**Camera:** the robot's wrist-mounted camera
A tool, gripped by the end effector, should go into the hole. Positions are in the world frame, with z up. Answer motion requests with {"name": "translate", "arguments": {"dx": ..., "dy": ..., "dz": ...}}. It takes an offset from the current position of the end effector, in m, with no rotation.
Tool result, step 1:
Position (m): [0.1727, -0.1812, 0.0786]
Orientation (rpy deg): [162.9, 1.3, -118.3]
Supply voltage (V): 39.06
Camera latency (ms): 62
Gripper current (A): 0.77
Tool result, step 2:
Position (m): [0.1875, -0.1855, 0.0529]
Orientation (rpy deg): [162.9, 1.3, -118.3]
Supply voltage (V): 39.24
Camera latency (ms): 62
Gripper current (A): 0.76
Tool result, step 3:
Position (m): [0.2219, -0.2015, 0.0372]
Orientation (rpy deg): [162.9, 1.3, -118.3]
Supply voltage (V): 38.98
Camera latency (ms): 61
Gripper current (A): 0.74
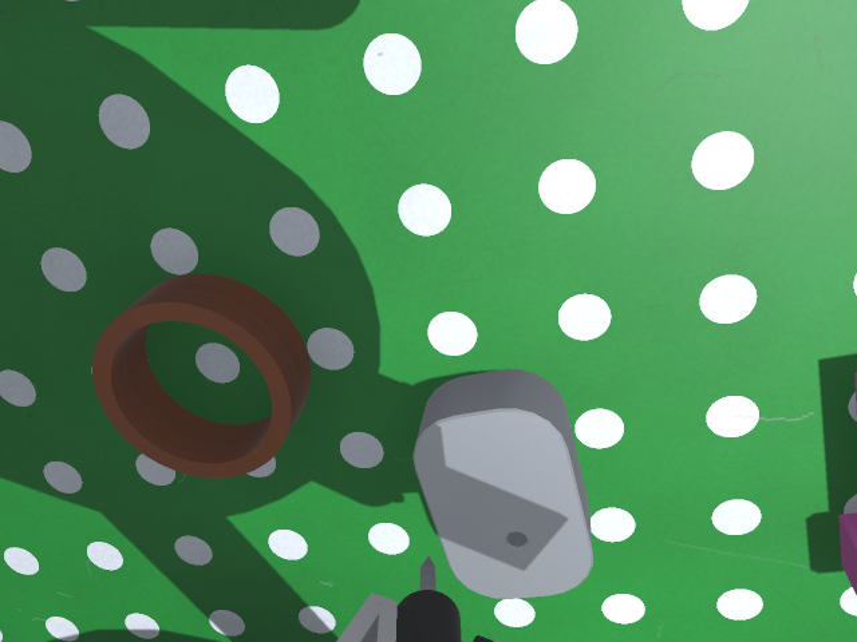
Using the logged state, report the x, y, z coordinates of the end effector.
[0.2219, -0.2015, 0.0372]
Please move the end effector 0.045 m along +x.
{"name": "translate", "arguments": {"dx": 0.0450, "dy": 0.0000, "dz": 0.0000}}
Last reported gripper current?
0.74 A
